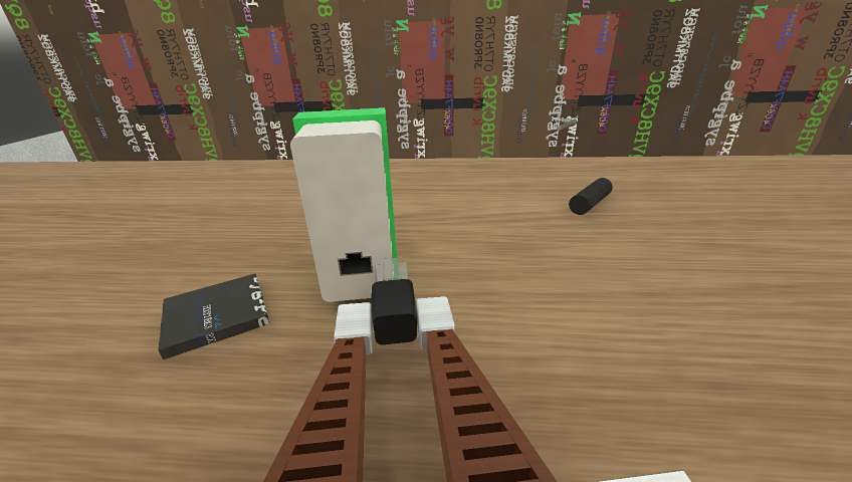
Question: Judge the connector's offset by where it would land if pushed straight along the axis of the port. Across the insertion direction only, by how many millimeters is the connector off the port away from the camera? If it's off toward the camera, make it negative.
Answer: -2 mm
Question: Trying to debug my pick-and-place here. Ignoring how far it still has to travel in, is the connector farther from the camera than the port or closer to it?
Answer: Closer
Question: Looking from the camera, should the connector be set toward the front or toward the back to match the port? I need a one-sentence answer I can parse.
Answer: It should be set toward the back.
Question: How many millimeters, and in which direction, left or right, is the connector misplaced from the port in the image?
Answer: 14 mm, right
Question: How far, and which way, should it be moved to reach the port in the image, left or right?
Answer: 14 mm left
